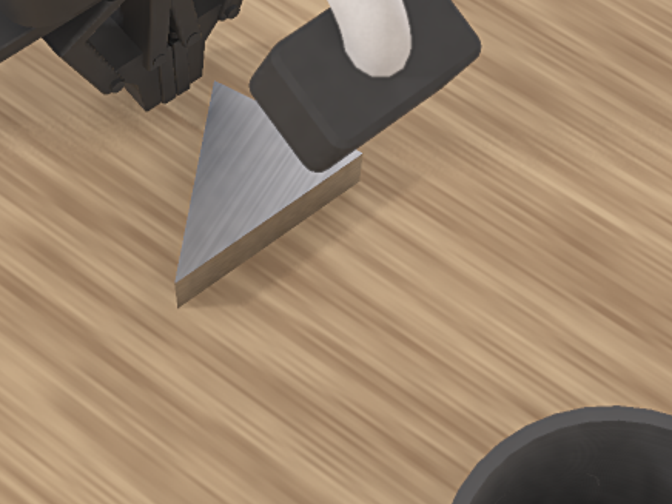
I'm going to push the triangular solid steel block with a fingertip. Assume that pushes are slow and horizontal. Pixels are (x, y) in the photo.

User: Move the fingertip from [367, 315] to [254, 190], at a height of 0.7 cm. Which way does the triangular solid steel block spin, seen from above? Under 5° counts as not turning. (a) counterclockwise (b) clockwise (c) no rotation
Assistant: c
